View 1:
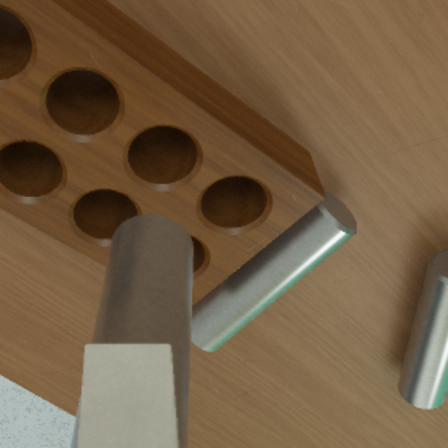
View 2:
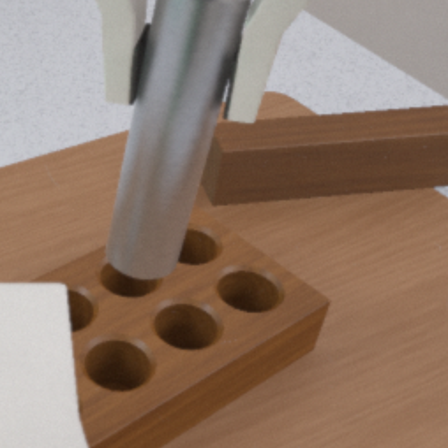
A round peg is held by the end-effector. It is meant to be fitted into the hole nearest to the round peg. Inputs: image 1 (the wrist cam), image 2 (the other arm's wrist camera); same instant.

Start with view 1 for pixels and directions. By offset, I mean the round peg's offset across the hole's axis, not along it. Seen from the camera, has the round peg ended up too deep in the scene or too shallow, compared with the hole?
Too shallow
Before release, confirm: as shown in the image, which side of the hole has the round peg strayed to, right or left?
Left
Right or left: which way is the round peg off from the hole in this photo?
It's off to the left.
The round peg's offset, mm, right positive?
-3.5 mm
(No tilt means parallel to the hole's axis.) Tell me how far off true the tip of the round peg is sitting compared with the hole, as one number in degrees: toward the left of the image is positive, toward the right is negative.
-5°
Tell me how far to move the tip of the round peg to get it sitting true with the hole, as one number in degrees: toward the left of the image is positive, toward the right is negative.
5°
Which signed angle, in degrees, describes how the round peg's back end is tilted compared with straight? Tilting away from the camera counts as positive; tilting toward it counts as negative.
-5°
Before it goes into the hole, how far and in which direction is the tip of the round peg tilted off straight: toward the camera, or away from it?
5° away from the camera
